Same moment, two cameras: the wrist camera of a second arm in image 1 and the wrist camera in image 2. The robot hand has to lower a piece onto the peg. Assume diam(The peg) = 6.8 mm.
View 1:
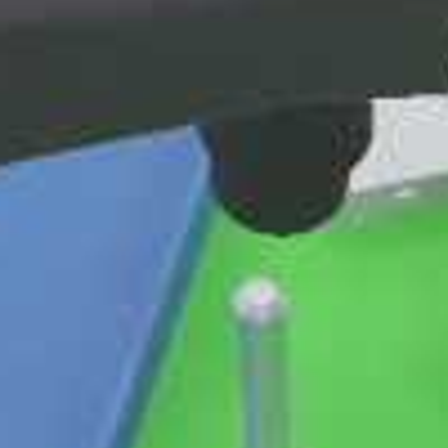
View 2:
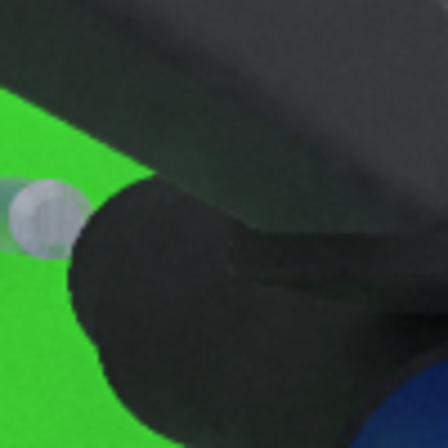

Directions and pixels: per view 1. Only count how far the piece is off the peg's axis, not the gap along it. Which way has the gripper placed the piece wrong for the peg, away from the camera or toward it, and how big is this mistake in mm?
Toward the camera, 1.8 mm.

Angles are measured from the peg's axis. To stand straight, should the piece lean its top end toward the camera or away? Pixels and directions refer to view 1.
away

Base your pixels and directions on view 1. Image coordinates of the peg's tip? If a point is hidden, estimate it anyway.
[260, 293]

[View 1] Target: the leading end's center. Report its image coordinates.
[278, 176]

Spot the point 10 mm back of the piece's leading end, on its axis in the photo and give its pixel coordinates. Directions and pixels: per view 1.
[283, 130]

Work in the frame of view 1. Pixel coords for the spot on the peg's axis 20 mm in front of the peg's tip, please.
[255, 191]

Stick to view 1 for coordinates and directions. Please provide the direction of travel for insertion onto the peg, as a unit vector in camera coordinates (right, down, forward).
[0.11, 0.68, 0.73]

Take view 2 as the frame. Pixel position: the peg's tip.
[57, 221]

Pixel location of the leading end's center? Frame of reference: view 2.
[183, 276]

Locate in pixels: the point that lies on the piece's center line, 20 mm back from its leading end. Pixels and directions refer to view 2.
[282, 349]

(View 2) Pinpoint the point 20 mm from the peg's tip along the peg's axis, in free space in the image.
[141, 232]

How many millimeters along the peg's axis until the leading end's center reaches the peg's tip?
24.9 mm

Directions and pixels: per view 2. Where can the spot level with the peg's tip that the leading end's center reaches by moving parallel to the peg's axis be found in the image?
[75, 257]

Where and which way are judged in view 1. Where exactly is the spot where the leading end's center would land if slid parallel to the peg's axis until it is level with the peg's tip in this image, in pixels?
[283, 304]

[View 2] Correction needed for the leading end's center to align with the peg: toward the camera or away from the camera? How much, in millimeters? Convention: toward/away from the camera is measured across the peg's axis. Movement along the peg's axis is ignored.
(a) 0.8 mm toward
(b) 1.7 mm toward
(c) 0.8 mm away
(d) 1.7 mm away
b
